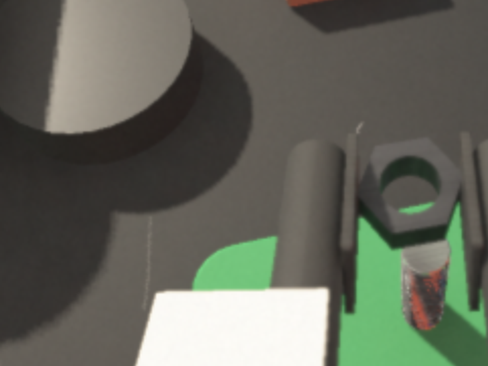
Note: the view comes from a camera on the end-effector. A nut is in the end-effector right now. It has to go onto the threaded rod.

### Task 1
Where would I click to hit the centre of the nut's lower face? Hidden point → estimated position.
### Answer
(409, 203)

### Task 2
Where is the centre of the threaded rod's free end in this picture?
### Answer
(426, 250)

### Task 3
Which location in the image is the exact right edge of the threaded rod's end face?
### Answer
(450, 251)

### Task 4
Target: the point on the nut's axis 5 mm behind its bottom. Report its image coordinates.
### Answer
(410, 189)

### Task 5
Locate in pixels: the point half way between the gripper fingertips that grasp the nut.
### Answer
(409, 164)

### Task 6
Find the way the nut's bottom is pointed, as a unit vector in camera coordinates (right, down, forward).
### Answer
[-0.03, 0.53, 0.84]

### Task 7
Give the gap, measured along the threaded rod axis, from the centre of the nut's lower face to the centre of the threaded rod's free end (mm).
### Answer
19.0 mm

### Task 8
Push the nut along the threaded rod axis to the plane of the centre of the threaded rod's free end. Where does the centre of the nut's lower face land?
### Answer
(408, 250)

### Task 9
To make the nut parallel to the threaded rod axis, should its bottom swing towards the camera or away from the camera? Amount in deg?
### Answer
0°
